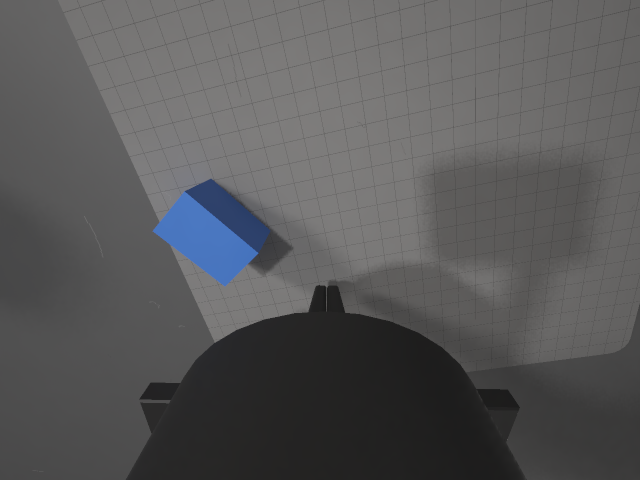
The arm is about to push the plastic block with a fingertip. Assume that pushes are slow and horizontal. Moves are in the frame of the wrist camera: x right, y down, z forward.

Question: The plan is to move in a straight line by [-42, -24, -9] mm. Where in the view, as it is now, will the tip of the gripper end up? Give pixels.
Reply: [235, 240]

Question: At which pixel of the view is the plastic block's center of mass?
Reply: [217, 230]

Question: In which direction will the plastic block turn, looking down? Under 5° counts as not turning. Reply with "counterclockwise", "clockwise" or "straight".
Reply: straight

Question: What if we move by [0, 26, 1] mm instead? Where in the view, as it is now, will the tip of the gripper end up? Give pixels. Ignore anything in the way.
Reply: [326, 343]

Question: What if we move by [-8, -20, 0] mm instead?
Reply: [309, 250]
